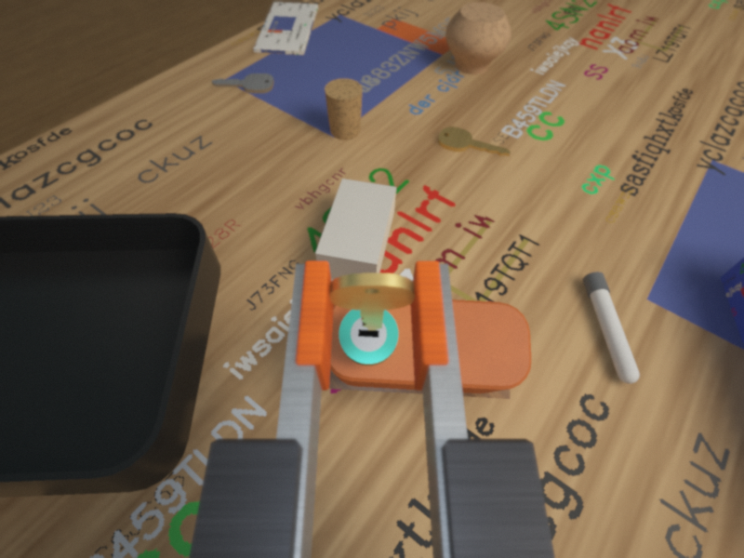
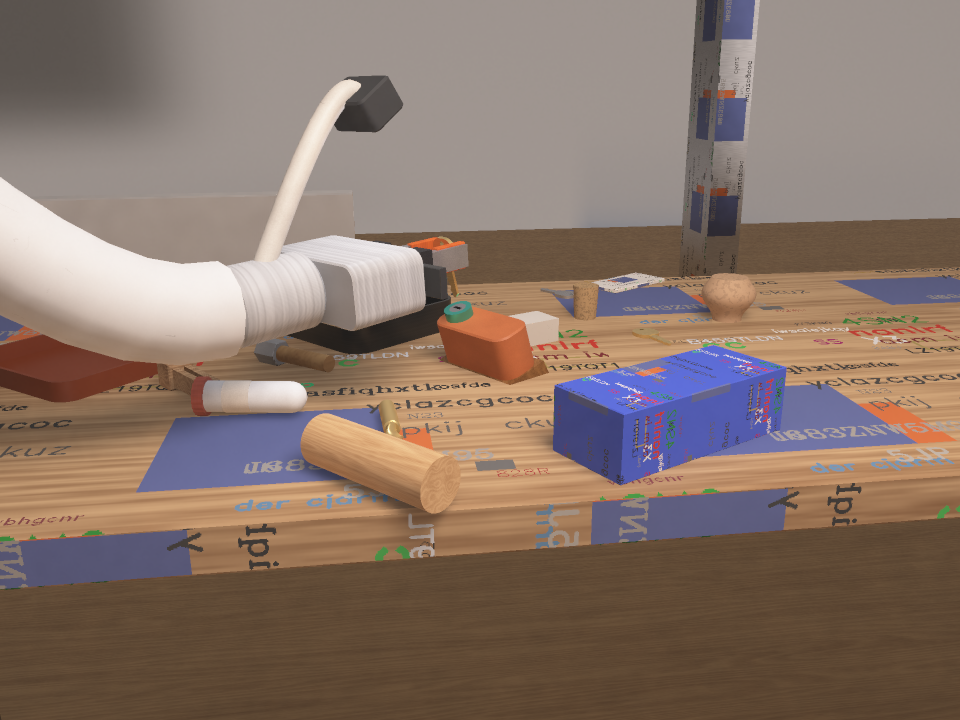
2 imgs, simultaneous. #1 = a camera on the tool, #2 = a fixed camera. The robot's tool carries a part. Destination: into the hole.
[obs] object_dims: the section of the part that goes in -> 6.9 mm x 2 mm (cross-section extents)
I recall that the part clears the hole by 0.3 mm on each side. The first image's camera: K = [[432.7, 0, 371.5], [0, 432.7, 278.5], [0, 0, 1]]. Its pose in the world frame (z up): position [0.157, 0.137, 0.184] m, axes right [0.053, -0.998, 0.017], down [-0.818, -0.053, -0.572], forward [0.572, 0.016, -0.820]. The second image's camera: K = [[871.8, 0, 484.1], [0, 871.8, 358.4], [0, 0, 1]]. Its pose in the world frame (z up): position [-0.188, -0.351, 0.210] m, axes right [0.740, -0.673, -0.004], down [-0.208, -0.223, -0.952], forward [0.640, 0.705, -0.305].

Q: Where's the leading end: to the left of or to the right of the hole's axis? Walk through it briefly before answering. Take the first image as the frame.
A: Leading end at [371, 327], hole at [368, 333]
Gap along the axis ≈ 9.7 mm
Pushed straight in, it lands at [371, 332]
Its miss has a component of 2.9 px right
Scale that way ≈ 2.78 px/mm
Offset = 2.9 / 2.78 = 1.0 mm
Final answer: Right

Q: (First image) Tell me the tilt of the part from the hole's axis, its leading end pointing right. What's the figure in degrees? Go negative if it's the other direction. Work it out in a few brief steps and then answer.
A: Leading end at [371, 327]
30 mm back along its center line: [371, 301]
If it were straight, that would be at [371, 306]
The difference has a component of 0.4 px right
At about 3.67 px/mm, that's 0.4 / 3.67 = 0.1 mm
Its tail end leans asin(0.1 / 30) = 0° that way
Final answer: 0

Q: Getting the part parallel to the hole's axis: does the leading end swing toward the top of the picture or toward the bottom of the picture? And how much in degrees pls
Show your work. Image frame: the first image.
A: Leading end at [371, 327]
30 mm back along its center line: [371, 301]
If it were straight, that would be at [371, 306]
The difference has a component of 5.0 px toward the top of the picture
At about 3.57 px/mm, that's 5.0 / 3.57 = 1.4 mm
Its tail end leans asin(1.4 / 30) = 3° that way, so its leading end points toward the bottom of the picture
Final answer: 3° up

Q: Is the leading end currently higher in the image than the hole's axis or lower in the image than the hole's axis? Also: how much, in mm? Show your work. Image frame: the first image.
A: Leading end at [371, 327], hole at [368, 333]
Gap along the axis ≈ 9.7 mm
Pushed straight in, it lands at [371, 332]
Its miss has a component of 1.1 px toward the top of the picture
Scale that way ≈ 2.76 px/mm
Offset = 1.1 / 2.76 = 0.4 mm
Final answer: 0.4 mm higher
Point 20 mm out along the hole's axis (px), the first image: [368, 322]
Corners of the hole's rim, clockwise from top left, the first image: [358, 329], [379, 330], [378, 337], [358, 336]
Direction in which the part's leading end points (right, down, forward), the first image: [0.00, 0.34, 0.94]
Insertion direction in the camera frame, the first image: [0.00, 0.30, 0.96]
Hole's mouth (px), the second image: [457, 307]
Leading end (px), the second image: [455, 296]
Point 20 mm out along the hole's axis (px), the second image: [451, 284]
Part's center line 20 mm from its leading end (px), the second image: [450, 272]
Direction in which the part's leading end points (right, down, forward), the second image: [0.20, 0.87, 0.46]
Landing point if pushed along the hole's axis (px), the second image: [458, 307]

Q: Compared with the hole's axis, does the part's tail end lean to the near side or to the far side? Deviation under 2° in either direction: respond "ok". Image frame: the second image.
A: ok
